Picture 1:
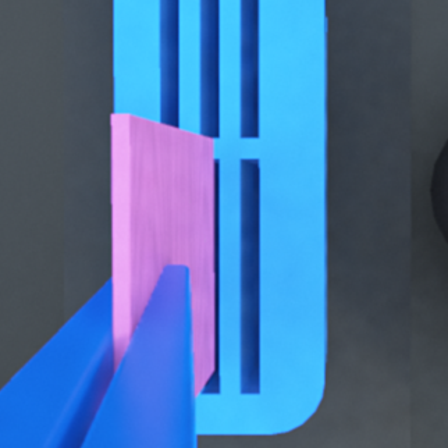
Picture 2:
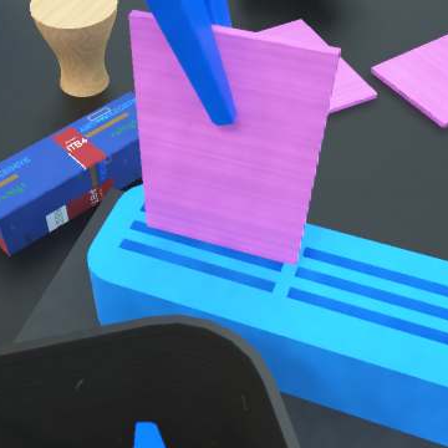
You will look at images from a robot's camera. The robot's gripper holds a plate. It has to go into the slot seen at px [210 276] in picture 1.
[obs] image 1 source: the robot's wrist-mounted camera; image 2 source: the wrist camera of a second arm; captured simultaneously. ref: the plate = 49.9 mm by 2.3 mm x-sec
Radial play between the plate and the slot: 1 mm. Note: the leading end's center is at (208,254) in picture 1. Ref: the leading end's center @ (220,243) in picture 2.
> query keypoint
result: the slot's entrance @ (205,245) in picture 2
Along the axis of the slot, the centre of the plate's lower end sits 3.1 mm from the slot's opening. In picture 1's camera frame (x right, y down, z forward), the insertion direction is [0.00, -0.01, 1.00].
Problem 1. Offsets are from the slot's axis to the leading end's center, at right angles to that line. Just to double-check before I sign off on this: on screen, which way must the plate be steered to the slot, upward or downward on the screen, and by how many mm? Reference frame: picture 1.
Downward, 5.1 mm
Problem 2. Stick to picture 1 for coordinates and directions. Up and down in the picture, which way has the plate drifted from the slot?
Up
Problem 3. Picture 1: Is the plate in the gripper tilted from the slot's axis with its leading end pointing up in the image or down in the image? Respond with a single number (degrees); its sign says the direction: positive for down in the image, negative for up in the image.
-1.1
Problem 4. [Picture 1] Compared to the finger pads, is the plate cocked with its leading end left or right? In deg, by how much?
0.0 deg
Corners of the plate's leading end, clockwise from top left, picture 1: (202,139), (213,139), (214,369), (203,369)
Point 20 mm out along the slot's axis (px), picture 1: (193,287)
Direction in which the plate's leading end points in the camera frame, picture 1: [0.00, -0.03, 1.00]
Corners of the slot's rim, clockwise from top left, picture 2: (134,219), (284,262), (280,272), (129,228)
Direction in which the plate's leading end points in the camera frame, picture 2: [0.04, 0.52, 0.85]
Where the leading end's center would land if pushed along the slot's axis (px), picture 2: (219,249)
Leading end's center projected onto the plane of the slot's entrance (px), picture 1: (210,253)
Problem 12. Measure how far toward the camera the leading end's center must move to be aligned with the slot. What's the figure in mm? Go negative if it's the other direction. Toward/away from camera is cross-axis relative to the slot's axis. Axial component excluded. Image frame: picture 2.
-1.7
